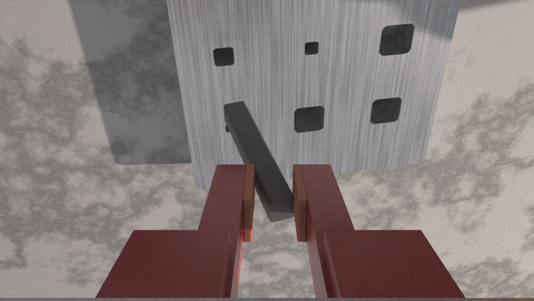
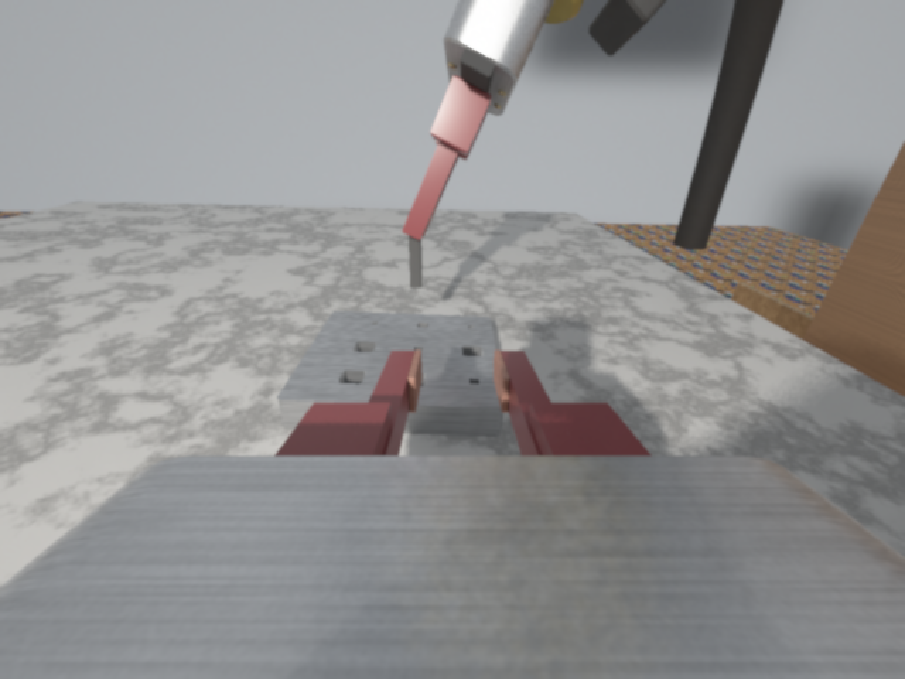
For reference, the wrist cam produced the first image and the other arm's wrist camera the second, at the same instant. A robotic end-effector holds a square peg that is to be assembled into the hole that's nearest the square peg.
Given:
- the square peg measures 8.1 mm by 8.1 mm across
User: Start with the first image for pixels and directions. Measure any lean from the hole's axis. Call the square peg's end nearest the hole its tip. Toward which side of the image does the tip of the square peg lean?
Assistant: Left
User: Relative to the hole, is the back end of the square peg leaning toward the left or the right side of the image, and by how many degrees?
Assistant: Toward the right side, 10 degrees
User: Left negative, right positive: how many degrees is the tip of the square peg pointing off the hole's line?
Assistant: -10°
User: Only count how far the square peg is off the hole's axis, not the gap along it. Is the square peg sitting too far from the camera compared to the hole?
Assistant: Yes
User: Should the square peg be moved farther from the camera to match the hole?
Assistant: No
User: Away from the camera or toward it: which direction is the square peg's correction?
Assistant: Toward the camera.
